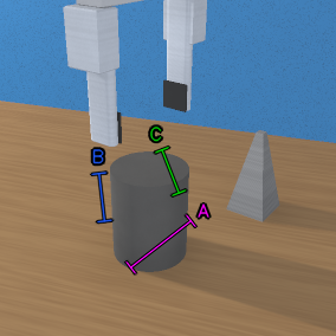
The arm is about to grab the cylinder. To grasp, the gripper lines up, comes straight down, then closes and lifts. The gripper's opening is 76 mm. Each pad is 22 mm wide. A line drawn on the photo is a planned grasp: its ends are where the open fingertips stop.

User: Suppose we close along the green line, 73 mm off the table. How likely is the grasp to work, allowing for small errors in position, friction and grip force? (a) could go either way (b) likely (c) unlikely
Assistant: b
